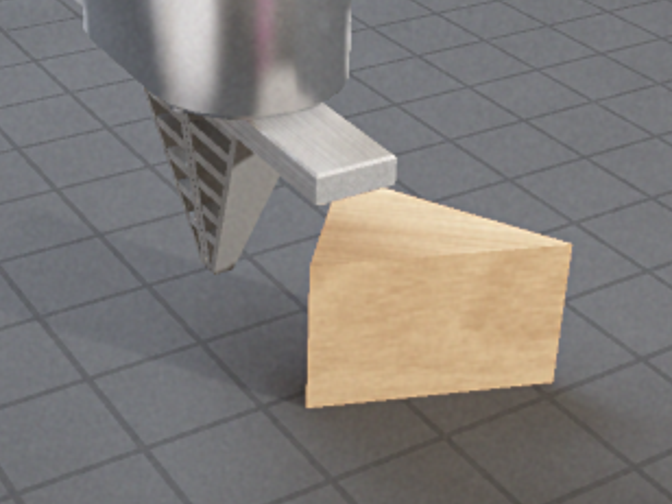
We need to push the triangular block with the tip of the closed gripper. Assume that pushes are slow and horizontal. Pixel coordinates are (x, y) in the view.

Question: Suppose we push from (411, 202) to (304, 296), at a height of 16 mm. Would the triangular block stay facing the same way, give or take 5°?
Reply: No.
